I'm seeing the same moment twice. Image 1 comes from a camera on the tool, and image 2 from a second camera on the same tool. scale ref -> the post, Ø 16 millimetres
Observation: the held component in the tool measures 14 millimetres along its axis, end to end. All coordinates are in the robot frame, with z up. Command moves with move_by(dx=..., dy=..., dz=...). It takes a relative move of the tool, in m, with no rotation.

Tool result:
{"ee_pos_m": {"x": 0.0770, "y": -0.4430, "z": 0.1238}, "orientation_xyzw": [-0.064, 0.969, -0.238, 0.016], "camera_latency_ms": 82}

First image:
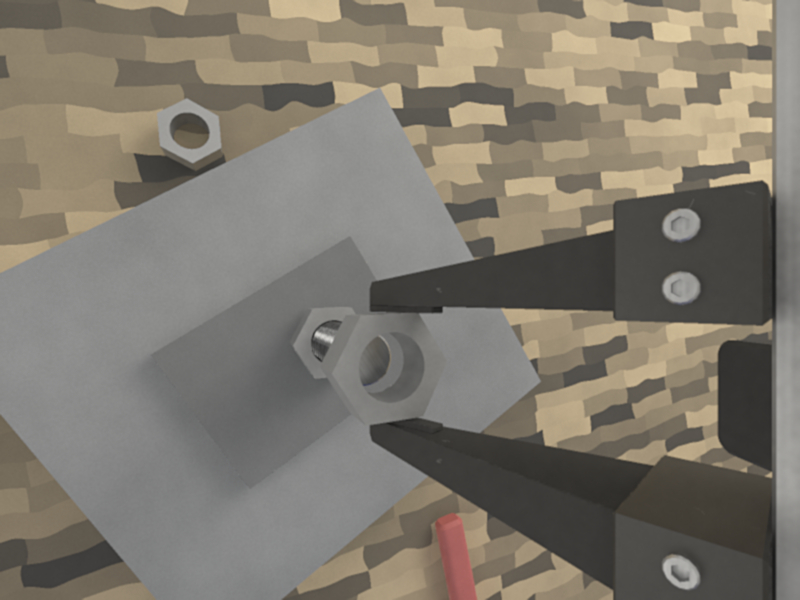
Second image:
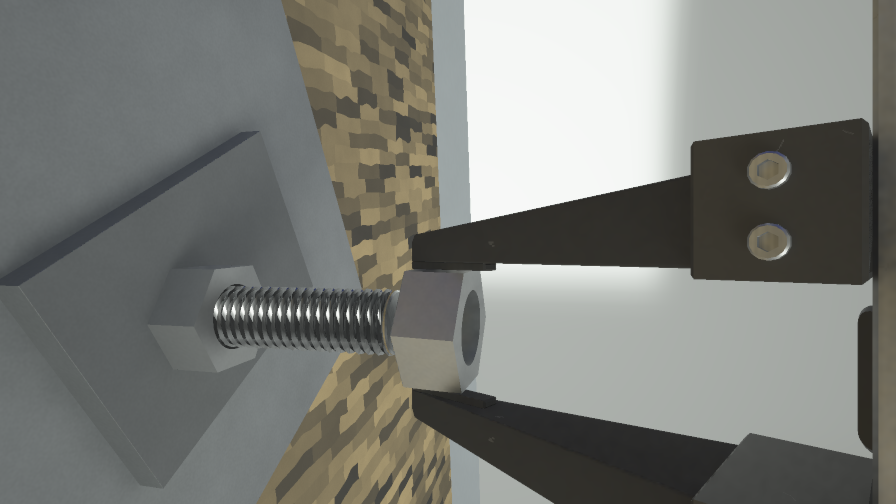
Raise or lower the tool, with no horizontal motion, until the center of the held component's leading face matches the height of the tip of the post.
move_by(dx=0.0000, dy=0.0000, dz=-0.0046)
